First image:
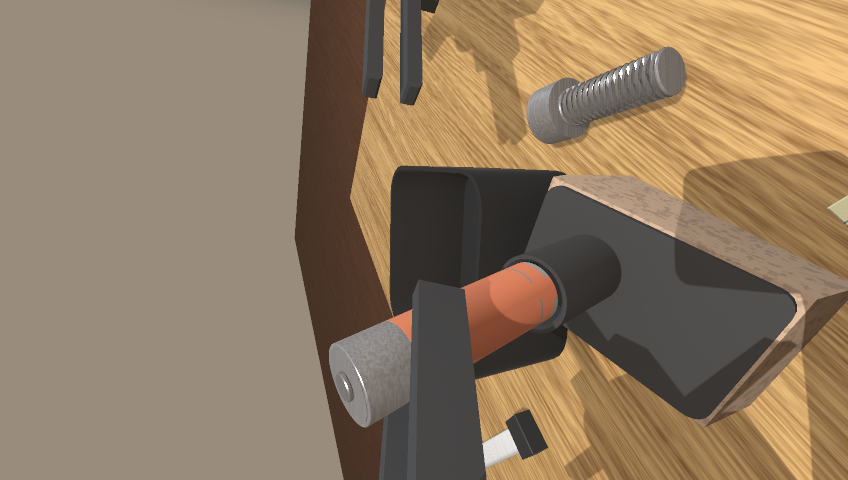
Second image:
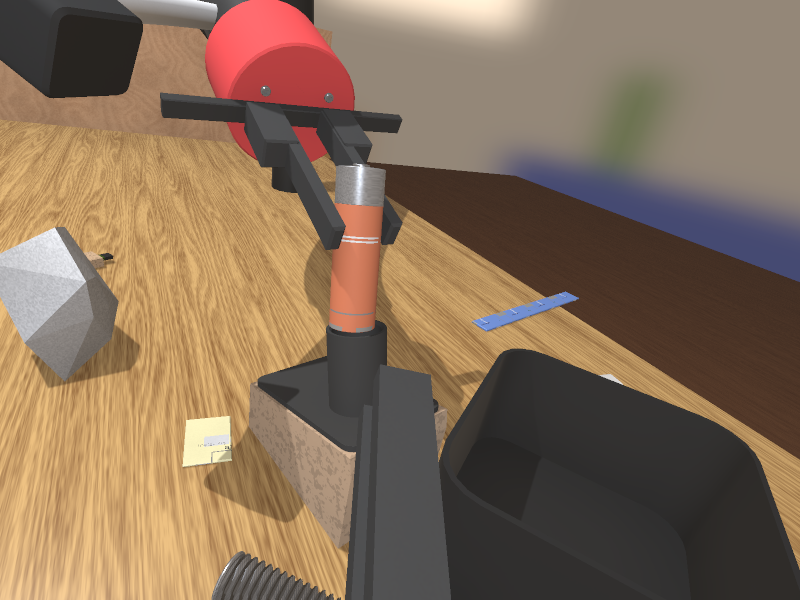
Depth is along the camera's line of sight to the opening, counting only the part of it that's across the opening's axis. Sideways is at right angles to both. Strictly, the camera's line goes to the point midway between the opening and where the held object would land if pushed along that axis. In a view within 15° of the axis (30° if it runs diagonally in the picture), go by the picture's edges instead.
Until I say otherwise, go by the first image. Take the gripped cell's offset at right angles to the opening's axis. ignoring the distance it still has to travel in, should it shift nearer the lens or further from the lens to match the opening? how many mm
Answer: further from the lens, 2.2 mm
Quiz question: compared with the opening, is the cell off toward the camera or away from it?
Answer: Toward it
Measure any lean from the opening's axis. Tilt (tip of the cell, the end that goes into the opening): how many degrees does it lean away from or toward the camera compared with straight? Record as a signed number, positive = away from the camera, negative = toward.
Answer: -5°
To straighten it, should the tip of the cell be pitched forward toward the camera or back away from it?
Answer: The tip should be pitched back away from the camera.
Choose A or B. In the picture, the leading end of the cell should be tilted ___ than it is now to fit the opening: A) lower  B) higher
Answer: A
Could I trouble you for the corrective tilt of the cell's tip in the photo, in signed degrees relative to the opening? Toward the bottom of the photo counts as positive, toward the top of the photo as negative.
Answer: +2°
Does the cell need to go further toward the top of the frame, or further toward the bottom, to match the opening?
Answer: Further toward the bottom
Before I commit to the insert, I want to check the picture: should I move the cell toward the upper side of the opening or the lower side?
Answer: Move it toward the lower side in the picture.
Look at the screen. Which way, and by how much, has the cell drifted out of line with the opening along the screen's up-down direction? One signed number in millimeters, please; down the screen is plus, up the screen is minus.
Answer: -0.7 mm
